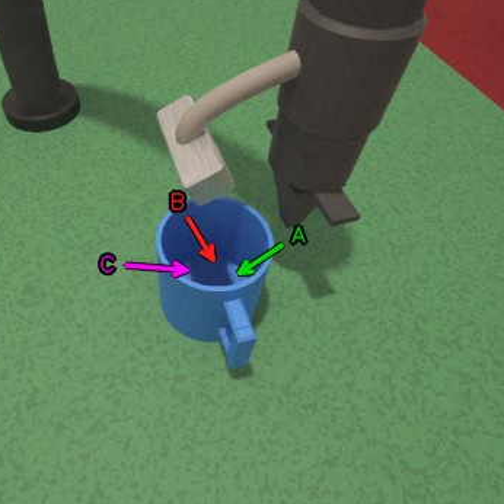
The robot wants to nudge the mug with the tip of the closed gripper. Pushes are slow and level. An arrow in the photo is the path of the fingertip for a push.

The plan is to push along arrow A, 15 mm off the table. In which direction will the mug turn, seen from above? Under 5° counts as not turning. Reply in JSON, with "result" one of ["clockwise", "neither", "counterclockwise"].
{"result": "neither"}
